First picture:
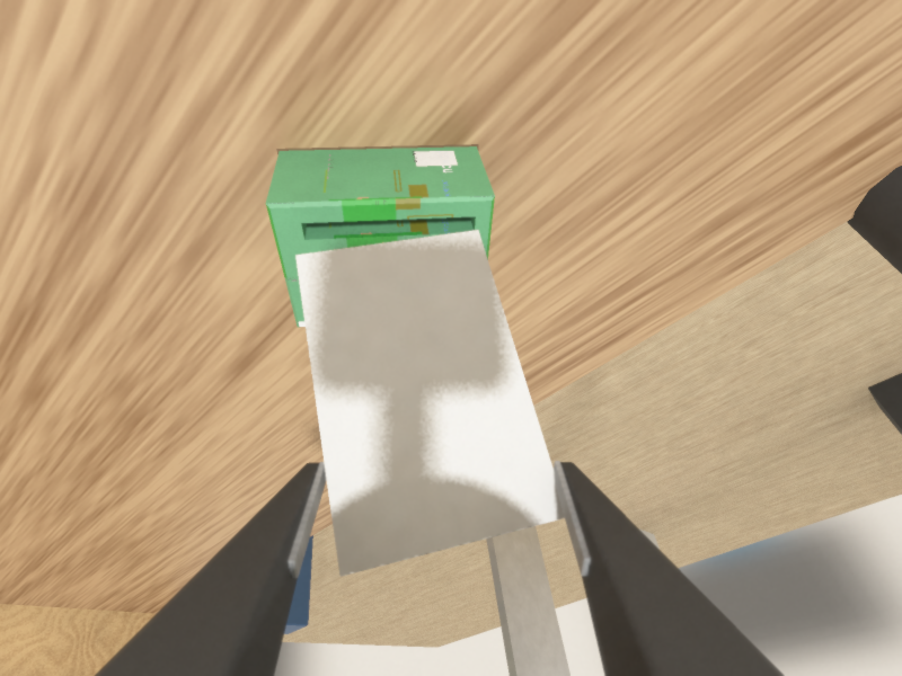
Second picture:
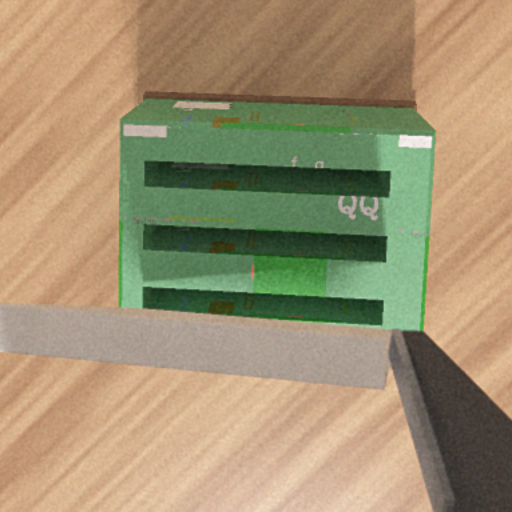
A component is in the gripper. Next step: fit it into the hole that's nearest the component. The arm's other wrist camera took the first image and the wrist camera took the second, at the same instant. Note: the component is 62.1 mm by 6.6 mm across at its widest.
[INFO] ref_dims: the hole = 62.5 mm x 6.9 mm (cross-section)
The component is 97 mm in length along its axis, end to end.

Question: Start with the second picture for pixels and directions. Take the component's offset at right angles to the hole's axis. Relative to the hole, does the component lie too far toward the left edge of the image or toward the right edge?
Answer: It lies too far toward the right edge.

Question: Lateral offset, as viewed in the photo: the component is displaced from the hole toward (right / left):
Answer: Right

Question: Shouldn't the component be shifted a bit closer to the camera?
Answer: Yes

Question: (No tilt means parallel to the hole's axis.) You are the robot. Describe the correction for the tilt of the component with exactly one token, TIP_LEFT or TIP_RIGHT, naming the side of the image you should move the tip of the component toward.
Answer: TIP_LEFT

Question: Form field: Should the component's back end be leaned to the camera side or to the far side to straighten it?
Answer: The back end should be leaned 21° to the far side.

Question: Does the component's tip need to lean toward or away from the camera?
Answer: It needs to lean toward the camera.

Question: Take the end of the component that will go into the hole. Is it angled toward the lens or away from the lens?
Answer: Away from the lens
